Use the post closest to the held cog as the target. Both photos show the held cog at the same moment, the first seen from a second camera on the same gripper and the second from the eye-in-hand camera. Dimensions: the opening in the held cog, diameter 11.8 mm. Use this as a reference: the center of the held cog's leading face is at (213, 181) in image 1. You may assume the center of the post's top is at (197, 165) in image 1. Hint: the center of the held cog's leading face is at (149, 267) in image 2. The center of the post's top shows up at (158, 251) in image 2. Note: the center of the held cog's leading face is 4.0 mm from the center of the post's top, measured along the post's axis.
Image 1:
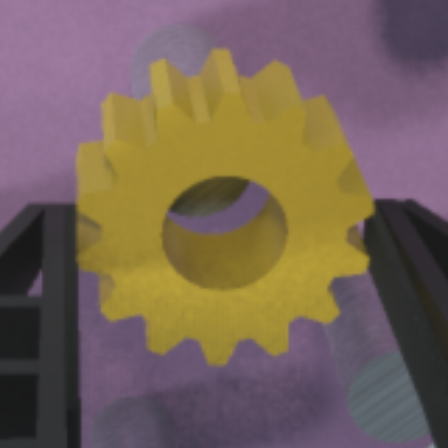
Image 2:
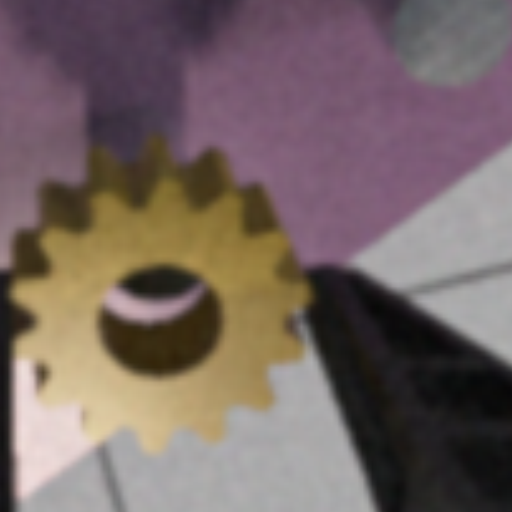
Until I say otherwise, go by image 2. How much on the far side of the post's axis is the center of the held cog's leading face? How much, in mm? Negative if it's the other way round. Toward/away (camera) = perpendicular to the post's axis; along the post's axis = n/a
-0.3
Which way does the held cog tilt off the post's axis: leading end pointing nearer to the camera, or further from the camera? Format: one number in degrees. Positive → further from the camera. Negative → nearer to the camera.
0
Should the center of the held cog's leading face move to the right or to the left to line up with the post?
right
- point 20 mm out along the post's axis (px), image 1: (213, 250)
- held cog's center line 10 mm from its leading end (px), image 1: (222, 222)
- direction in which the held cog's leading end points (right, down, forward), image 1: [-0.01, -0.39, 0.92]
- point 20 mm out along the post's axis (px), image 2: (178, 339)
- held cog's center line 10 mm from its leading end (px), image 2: (158, 310)
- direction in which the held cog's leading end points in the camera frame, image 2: [-0.01, -0.39, 0.92]
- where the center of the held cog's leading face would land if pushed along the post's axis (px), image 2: (146, 251)
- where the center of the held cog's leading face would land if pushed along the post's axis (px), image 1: (209, 165)
